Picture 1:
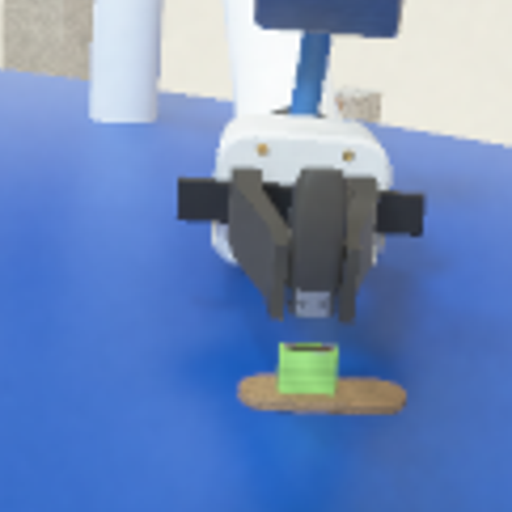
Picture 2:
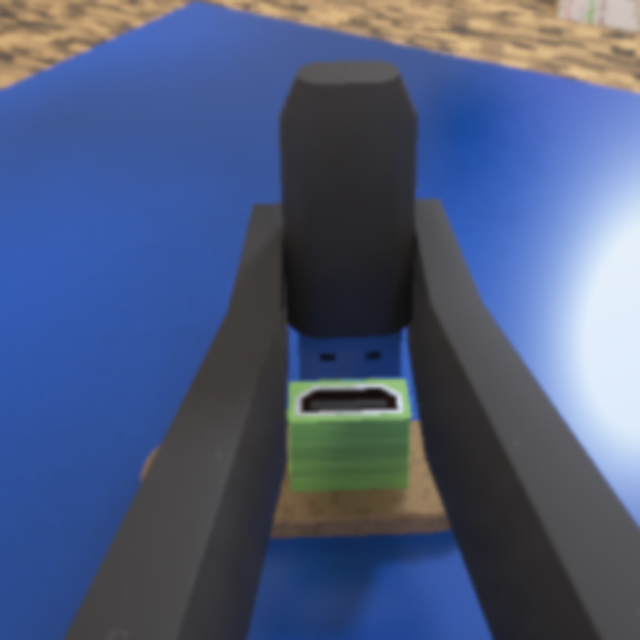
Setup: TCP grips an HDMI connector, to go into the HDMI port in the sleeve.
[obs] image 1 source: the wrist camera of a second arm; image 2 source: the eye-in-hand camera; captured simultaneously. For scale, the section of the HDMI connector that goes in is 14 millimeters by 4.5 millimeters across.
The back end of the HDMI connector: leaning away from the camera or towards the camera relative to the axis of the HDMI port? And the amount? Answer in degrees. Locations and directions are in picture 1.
Away, 1 degree
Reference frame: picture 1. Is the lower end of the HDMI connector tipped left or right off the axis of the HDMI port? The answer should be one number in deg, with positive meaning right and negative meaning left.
0
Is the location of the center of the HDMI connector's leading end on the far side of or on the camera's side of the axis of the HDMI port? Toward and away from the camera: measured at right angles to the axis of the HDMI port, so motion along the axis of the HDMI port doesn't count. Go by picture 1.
Far side
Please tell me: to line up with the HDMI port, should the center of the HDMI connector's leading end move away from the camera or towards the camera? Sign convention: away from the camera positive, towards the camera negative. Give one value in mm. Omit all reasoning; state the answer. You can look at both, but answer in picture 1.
-4.3
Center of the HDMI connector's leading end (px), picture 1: (310, 315)
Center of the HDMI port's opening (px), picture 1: (308, 348)
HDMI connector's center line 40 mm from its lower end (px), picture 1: (321, 188)
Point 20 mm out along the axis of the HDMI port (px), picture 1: (313, 286)
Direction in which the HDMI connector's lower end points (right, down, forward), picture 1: [-0.08, 0.96, 0.26]
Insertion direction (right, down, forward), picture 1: [-0.08, 0.96, 0.28]
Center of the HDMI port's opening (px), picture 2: (348, 399)
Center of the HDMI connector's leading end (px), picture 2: (349, 369)
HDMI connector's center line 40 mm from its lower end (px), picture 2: (348, 113)
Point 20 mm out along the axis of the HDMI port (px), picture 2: (349, 287)
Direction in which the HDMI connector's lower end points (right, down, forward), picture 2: [0.01, 0.91, 0.41]
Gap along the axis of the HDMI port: 9.3 mm
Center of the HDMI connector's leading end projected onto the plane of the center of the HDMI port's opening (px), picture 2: (349, 421)
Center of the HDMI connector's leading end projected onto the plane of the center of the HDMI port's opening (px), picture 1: (308, 342)
